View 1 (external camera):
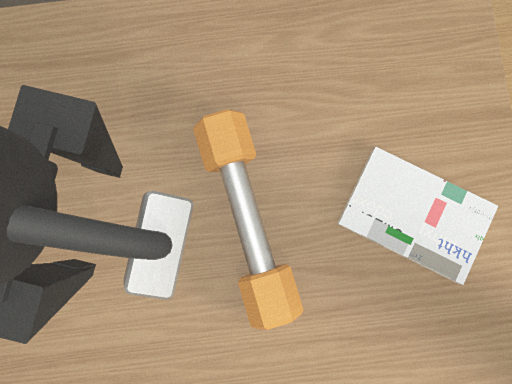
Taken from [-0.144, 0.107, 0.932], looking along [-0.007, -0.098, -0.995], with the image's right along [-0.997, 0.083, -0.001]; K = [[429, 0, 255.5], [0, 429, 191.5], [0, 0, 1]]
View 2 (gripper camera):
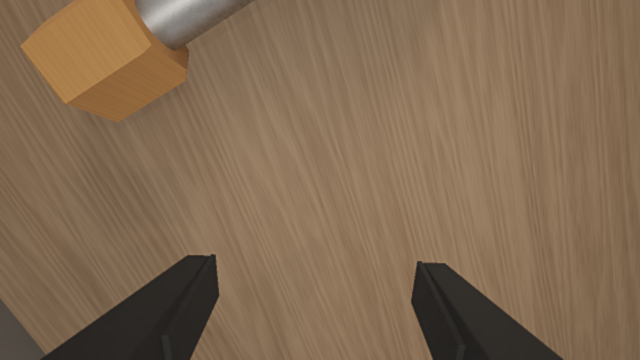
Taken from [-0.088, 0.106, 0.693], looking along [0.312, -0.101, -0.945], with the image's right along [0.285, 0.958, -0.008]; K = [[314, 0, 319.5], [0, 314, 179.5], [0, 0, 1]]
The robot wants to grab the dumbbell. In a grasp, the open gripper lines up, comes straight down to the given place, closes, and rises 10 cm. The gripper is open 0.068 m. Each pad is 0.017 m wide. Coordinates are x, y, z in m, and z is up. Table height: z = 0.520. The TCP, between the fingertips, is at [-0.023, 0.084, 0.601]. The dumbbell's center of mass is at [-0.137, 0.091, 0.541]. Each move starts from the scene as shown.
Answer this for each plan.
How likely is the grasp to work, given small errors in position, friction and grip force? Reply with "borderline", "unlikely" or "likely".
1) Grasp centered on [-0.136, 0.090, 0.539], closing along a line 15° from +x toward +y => borderline
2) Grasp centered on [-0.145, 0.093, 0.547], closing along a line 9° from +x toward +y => unlikely
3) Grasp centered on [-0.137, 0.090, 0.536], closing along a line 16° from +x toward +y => likely
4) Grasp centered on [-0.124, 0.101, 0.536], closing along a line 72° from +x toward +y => unlikely
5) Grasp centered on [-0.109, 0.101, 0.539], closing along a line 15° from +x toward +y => unlikely
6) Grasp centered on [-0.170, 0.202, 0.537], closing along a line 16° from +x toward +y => unlikely
